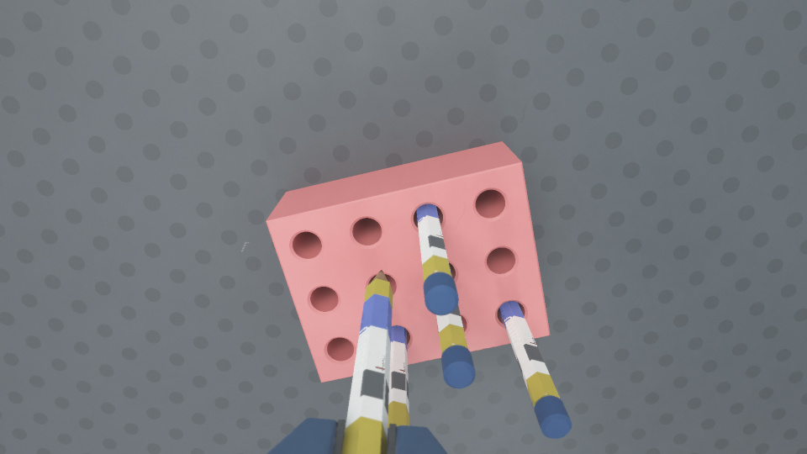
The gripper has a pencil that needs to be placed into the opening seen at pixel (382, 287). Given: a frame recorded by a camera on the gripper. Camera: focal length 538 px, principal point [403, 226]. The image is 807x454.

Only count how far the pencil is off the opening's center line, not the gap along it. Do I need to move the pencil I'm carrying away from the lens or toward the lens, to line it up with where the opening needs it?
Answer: I need to move it away from the lens.
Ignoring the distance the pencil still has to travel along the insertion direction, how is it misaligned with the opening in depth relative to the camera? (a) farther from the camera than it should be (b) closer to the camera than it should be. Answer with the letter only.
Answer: b
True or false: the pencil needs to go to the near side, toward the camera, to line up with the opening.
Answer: False
